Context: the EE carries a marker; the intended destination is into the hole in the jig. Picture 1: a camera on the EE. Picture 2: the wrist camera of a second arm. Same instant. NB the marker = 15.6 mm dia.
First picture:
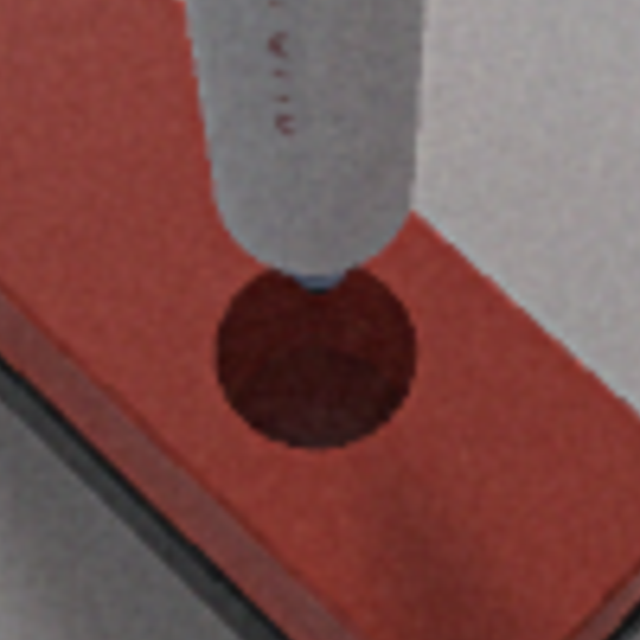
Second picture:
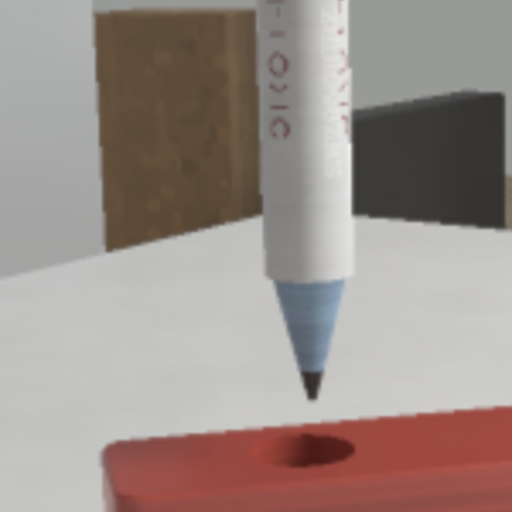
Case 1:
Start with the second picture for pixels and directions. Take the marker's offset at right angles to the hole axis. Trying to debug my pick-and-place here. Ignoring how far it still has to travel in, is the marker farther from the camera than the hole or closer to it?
Closer
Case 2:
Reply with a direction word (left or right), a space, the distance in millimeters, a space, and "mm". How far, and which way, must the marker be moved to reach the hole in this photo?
left 2.0 mm
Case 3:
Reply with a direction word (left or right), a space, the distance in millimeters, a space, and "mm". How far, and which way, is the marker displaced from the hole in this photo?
right 2.0 mm
